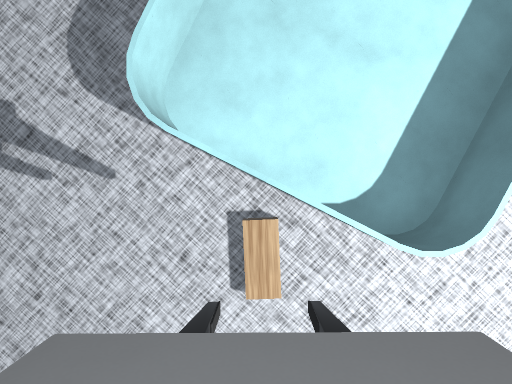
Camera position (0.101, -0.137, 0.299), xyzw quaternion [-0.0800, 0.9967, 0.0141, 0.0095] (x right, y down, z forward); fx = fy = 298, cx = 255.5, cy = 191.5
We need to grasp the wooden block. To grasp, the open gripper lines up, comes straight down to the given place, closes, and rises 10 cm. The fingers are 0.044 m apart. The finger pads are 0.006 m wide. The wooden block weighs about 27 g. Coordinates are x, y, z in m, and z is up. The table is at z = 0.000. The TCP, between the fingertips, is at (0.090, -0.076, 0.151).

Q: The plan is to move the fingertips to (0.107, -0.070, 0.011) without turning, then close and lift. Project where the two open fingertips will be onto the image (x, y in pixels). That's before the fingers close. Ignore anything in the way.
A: (222, 251) and (267, 250)

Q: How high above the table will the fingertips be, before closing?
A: 0.011 m

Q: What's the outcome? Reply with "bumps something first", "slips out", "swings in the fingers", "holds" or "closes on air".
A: bumps something first

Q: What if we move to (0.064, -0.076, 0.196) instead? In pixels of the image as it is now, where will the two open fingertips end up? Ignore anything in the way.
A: (274, 372) and (400, 372)

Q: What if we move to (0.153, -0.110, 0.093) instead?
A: (150, 210) and (213, 209)

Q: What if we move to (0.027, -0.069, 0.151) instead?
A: (342, 341) and (431, 341)

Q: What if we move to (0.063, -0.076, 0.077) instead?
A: (269, 272) and (328, 271)
